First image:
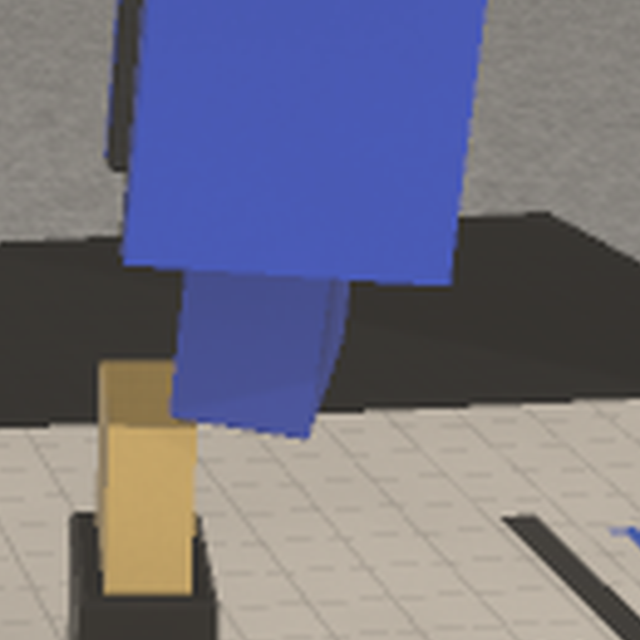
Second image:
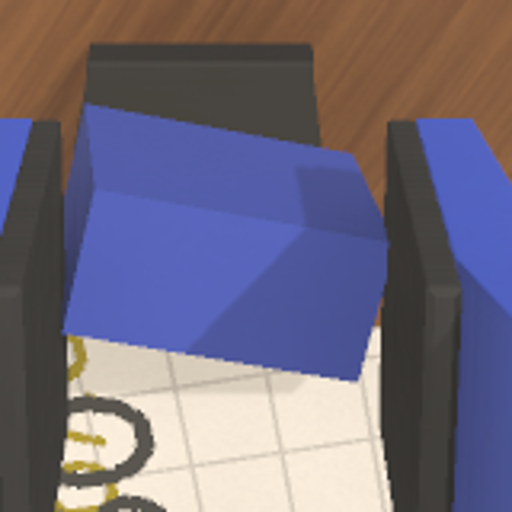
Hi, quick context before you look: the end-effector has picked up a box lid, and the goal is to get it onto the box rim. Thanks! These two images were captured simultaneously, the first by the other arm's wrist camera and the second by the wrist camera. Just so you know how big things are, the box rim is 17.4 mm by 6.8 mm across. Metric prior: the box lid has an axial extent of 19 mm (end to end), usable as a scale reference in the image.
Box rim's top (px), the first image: (146, 393)
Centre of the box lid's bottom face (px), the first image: (258, 379)
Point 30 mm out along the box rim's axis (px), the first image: (157, 22)
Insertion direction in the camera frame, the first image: [-0.03, 0.96, 0.29]
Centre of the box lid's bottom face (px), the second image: (204, 191)
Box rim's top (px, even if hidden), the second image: (195, 283)
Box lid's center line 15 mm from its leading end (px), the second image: (223, 265)
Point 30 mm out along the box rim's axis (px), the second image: (190, 489)
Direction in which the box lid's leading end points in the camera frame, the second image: [-0.10, -0.30, 0.95]
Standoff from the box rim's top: 1.5 mm
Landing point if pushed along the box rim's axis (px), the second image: (204, 184)
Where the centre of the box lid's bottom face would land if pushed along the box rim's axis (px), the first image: (258, 396)
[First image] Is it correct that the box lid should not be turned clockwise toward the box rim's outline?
Yes
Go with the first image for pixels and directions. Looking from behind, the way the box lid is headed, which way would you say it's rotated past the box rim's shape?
Clockwise.
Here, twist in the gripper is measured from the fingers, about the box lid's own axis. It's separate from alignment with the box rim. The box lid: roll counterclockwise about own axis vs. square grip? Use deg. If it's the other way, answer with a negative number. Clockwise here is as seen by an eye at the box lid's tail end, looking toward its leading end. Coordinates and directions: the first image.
-13.0
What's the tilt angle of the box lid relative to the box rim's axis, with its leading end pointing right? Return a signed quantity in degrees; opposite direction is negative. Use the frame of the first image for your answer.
-4.5
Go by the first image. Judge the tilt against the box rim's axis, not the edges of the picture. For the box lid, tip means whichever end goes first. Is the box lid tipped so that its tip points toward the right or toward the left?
Its tip points toward the left.
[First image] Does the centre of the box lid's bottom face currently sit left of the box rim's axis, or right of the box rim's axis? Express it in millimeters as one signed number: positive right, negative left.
8.9
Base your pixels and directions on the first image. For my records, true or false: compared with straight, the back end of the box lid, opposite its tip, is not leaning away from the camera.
True
